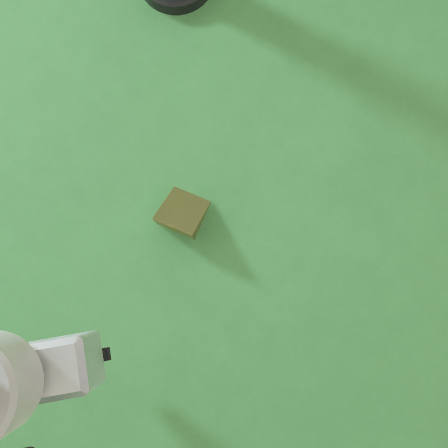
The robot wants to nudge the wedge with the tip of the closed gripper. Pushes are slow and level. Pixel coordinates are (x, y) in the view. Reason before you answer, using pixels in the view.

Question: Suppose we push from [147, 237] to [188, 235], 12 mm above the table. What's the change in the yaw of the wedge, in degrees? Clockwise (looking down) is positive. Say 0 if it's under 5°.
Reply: Center of mass: [180, 216]
Looking along the push, its line passes 20 mm right of the center of mass.
Pushing on the right turns it counterclockwise.
Answer: -18
